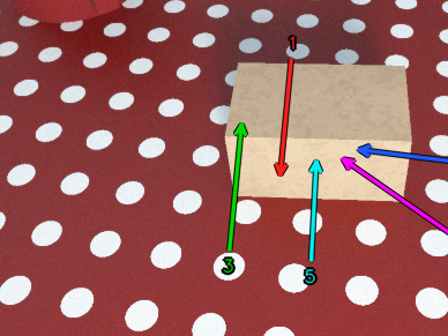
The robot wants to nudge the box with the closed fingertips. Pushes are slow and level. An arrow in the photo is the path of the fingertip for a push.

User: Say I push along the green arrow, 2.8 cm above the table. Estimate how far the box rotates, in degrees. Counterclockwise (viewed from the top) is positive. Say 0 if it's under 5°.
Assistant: -33
